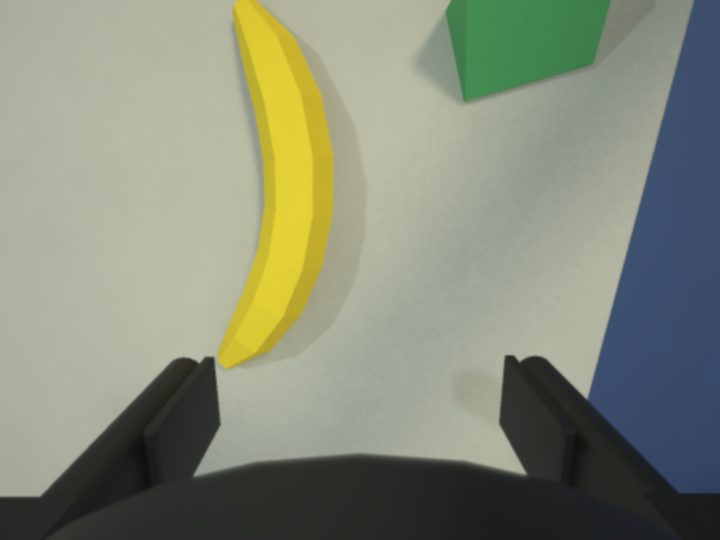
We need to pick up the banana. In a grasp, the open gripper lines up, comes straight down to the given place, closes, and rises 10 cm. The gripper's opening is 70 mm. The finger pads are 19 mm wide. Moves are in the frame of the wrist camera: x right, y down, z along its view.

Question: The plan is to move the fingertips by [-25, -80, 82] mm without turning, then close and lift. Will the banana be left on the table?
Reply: No.

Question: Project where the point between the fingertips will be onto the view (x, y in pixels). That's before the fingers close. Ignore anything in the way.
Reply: [302, 156]

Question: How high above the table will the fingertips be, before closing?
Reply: 7 mm
